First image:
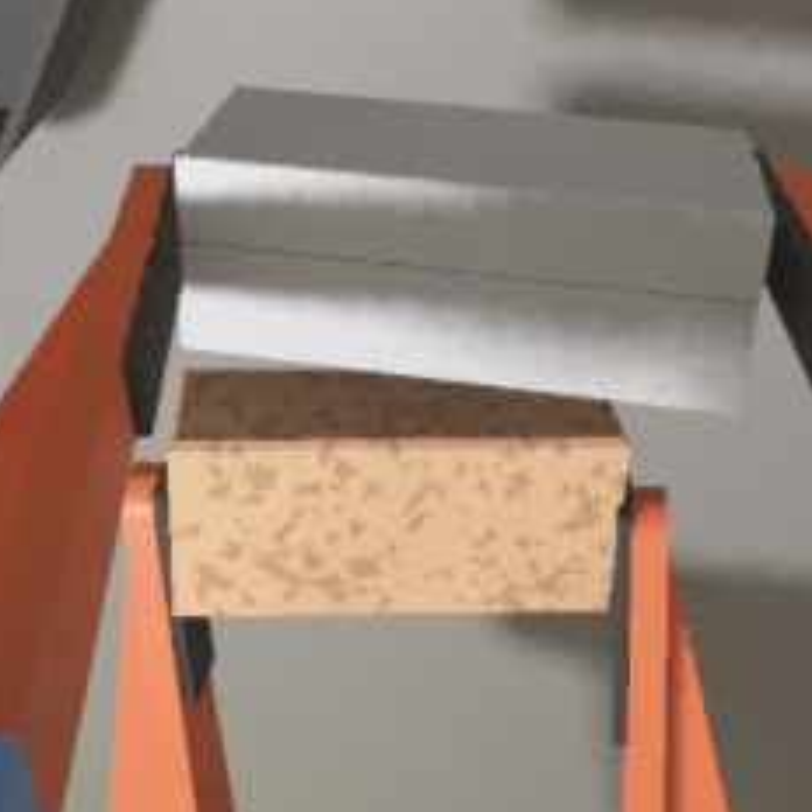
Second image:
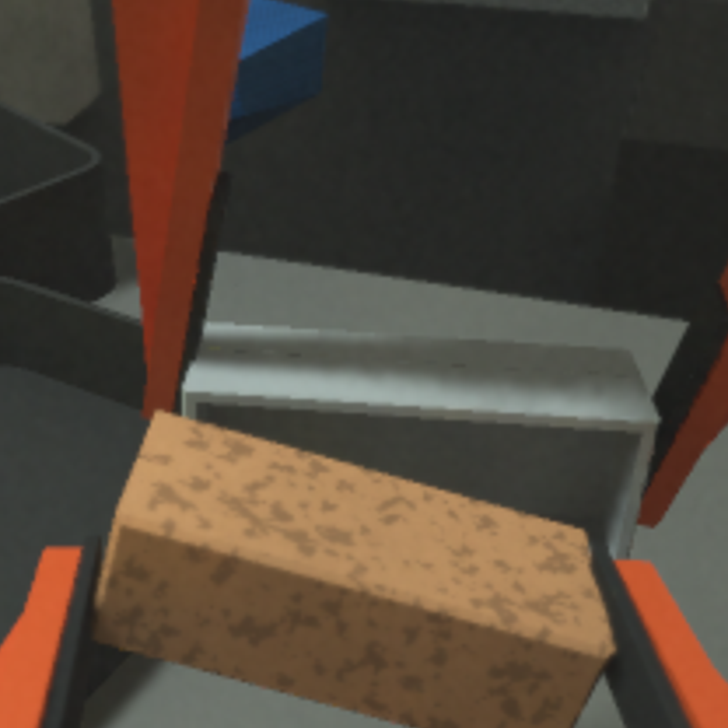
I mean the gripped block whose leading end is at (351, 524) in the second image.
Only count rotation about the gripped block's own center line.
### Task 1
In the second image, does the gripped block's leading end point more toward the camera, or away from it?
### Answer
away
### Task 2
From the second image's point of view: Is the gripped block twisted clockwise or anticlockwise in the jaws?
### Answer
clockwise
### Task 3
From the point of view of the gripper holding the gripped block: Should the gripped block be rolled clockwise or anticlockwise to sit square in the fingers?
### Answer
anticlockwise
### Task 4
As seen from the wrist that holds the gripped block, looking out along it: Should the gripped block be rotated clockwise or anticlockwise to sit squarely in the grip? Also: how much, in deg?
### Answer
anticlockwise, 13°
